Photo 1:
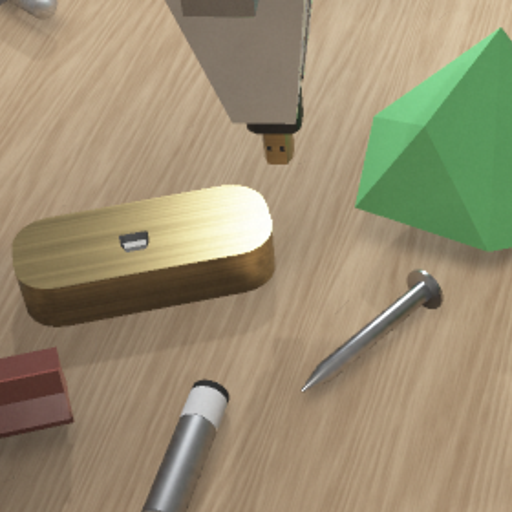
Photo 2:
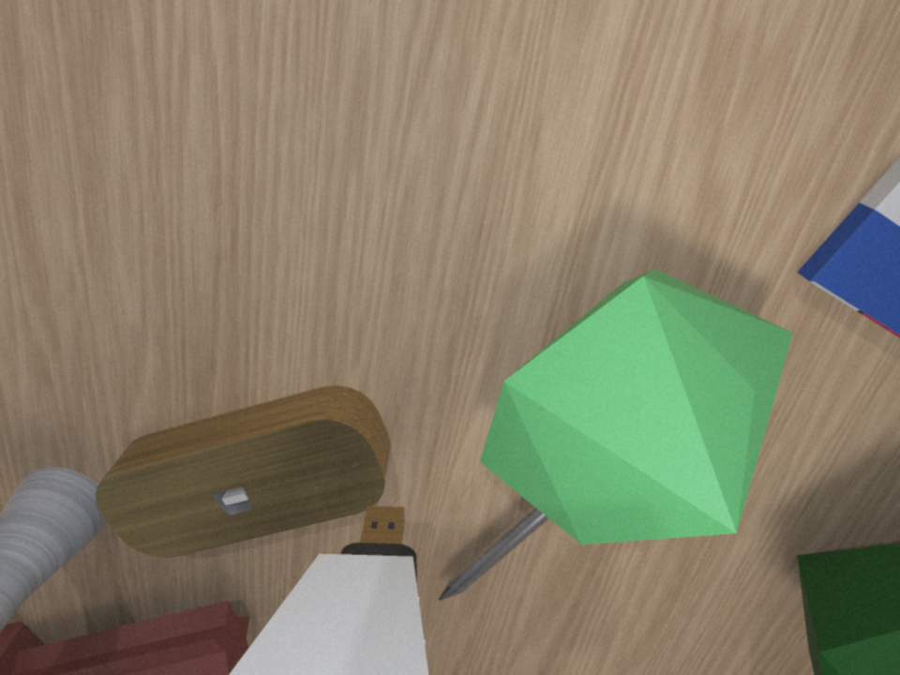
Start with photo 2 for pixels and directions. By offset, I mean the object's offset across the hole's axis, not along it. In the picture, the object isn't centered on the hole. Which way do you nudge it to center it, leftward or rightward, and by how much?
Leftward, 35 mm
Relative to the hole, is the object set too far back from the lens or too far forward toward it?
Too far forward toward the lens, 27 mm.
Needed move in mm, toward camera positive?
-27 mm
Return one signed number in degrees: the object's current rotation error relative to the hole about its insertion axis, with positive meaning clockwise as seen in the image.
18
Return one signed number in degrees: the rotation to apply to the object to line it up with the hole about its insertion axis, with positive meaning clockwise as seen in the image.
-18
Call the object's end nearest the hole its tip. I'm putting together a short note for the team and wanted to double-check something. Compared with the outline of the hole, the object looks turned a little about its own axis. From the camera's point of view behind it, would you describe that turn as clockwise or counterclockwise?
Clockwise
